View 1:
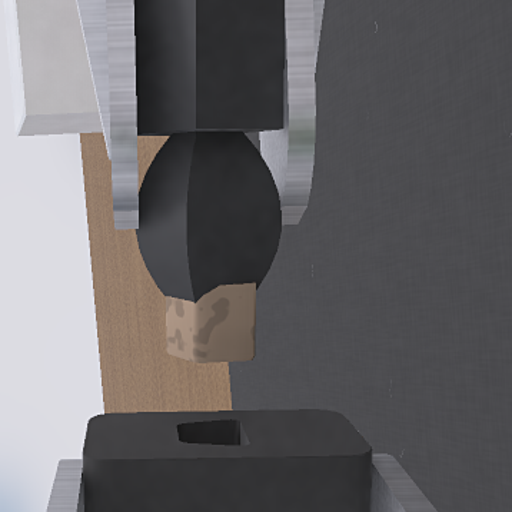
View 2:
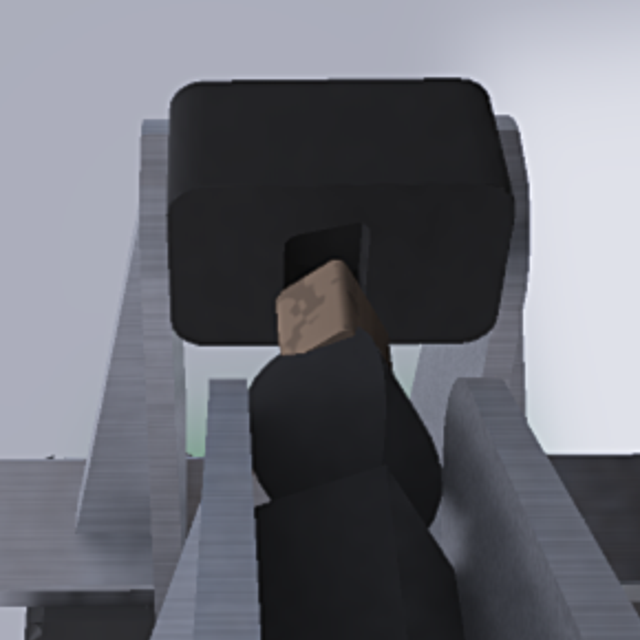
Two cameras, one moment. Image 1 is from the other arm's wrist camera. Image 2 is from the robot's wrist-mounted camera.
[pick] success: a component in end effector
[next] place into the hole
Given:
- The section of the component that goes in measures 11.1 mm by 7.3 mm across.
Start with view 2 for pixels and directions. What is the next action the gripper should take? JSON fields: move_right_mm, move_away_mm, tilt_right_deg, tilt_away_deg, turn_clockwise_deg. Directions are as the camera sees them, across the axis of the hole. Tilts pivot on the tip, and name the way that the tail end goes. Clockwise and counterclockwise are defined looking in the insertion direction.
{"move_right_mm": -0.1, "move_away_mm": 3.2, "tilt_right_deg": 0, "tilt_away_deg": 0, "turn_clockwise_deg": 26}
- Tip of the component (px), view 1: (206, 355)
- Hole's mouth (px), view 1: (211, 432)
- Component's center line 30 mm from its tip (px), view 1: (206, 93)
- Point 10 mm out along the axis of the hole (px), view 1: (210, 348)
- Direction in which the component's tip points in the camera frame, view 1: [0.02, 0.98, 0.19]
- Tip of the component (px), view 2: (329, 309)
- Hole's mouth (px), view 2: (325, 270)
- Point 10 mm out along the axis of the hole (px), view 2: (332, 346)
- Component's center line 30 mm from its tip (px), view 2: (357, 596)
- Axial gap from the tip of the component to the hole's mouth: 8.6 mm
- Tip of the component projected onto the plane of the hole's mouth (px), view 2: (323, 244)
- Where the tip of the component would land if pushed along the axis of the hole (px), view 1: (206, 425)
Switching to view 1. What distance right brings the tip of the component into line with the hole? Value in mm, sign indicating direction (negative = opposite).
0.5
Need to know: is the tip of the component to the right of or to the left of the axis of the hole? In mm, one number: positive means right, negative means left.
-0.5
